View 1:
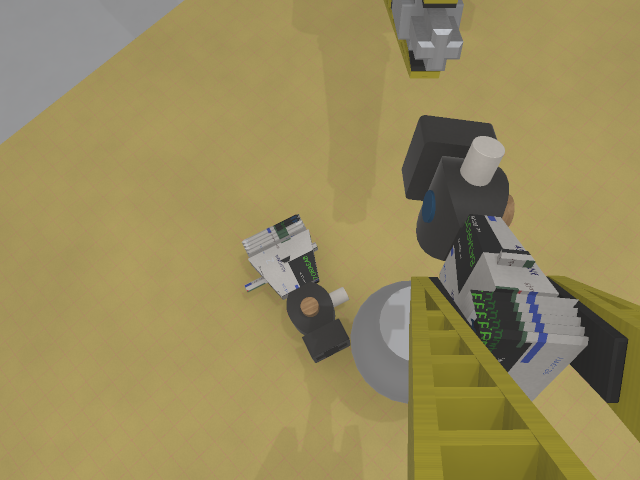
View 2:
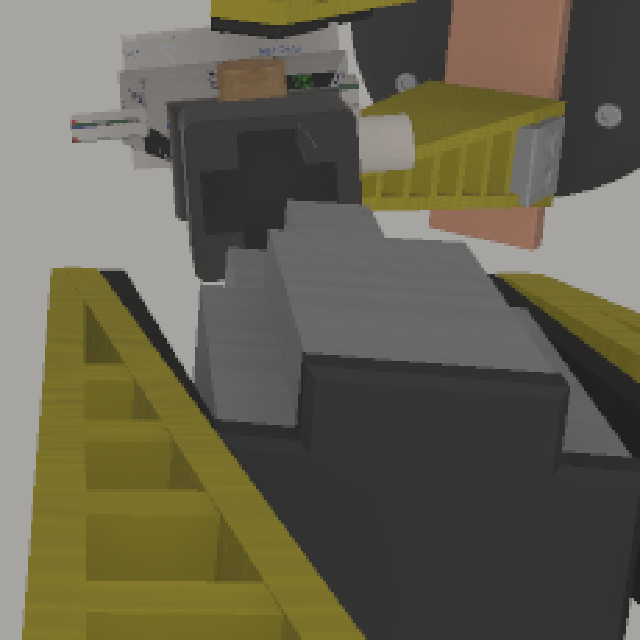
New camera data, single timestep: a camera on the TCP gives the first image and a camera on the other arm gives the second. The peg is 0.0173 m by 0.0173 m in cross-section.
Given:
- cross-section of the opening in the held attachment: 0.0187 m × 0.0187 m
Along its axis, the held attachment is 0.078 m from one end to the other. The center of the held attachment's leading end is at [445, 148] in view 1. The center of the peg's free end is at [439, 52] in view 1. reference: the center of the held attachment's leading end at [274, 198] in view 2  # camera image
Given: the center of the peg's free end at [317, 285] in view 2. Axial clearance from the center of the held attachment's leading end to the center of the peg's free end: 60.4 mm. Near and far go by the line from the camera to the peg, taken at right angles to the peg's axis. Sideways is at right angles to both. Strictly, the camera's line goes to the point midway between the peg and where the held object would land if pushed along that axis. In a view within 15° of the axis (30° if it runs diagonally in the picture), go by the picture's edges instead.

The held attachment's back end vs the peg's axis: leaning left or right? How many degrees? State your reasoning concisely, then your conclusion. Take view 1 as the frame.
Leading end at [445, 148]
50 mm back along its center line: [476, 279]
If it were straight, that would be at [478, 276]
The difference has a component of 3.5 px left
At about 4.21 px/mm, that's 3.5 / 4.21 = 0.8 mm
Its back end leans asin(0.8 / 50) = 1° that way, so its leading end points right
Final answer: left, 1°
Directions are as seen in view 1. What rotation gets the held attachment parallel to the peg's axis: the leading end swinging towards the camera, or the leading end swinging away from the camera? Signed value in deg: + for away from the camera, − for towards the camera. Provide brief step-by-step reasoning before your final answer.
If it were straight, the held attachment would be seen about 40° from end-on
It's seen about 41° from end-on
Its back end leans 41 - 40 = 1° away from the camera, so its leading end points towards the camera
Final answer: 1
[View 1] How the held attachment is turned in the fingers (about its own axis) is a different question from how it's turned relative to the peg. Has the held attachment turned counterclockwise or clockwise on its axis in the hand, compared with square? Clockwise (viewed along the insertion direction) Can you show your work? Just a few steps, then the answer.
Across its leading end, its midline runs from [409, 144] to [480, 152]
Square in the fingers, that would run from [408, 148] to [481, 148]
So it's rolled about 8° clockwise
Final answer: clockwise
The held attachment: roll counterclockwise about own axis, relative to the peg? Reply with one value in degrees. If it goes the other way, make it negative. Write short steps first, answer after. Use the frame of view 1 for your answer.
Across its leading end, its midline runs from [409, 144] to [480, 152]
Matched to the peg, that would run from [408, 148] to [481, 148]
So it's rolled about 8° clockwise
Final answer: -8
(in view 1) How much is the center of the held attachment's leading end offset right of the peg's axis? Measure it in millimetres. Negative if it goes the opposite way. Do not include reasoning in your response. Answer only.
-6.8
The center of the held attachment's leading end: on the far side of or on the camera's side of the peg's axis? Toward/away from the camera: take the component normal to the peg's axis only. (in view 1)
camera's side
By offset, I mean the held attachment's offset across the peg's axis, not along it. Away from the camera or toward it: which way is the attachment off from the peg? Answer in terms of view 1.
toward
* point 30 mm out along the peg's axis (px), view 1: [453, 97]
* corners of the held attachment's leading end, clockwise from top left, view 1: [420, 113], [494, 123], [467, 179], [400, 171]
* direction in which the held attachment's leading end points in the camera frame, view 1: [0.00, -0.75, 0.66]
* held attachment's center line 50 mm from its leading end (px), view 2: [242, 119]
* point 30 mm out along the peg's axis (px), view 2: [287, 200]
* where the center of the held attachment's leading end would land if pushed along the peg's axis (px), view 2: [328, 366]
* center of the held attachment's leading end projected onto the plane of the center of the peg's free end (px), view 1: [419, 48]
